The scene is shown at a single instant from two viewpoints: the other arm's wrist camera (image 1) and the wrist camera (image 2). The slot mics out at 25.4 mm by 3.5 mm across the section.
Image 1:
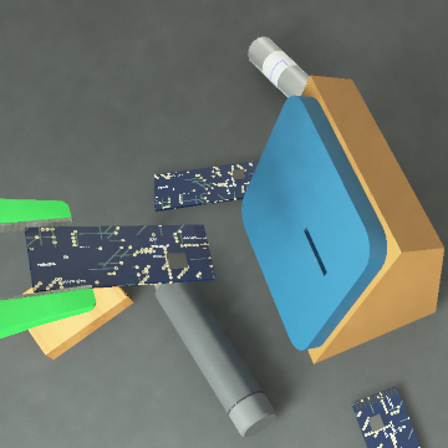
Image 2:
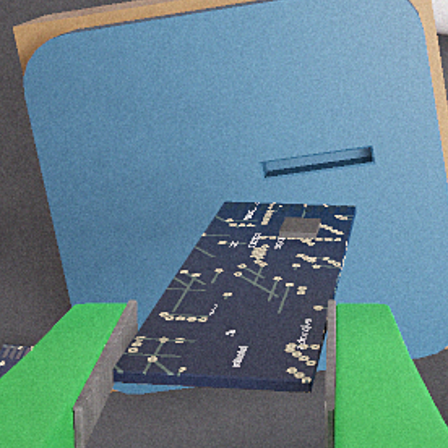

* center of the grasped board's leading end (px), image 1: x=209, y=251
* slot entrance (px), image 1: x=314, y=251
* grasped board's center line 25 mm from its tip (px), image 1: x=142, y=254
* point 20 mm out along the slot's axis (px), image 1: x=273, y=255
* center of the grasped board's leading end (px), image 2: x=290, y=207
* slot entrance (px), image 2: x=317, y=163
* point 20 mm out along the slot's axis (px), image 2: x=310, y=189
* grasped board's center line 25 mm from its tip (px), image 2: x=265, y=261
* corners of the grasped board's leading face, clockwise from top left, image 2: x=225, y=201, x=355, y=205, x=355, y=214, x=225, y=209
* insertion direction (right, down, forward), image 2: [0.05, -0.17, 0.98]
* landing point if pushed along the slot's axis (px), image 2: x=311, y=137
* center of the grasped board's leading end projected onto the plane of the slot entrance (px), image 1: x=319, y=242
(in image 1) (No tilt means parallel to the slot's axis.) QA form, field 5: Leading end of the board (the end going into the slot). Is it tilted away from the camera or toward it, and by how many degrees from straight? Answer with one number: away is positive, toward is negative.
-2°
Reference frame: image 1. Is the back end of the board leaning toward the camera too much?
No
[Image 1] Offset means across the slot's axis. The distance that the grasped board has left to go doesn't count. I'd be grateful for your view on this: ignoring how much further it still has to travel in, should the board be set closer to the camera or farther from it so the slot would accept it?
farther
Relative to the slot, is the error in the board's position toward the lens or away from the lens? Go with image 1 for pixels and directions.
Toward the lens
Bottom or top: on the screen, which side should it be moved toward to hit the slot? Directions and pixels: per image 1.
bottom
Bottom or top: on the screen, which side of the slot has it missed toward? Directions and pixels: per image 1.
top
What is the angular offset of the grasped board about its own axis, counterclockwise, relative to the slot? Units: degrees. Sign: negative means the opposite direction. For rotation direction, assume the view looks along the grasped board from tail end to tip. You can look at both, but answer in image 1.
-9
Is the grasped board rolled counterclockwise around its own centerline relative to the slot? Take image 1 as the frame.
no
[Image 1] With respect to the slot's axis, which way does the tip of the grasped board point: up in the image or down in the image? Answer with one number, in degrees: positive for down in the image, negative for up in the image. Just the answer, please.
2
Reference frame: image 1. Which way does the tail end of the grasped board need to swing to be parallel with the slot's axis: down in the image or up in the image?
down
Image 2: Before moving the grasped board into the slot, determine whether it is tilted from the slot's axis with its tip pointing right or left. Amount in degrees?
3° right
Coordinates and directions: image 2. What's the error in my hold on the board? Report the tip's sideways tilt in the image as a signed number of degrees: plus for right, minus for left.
3°
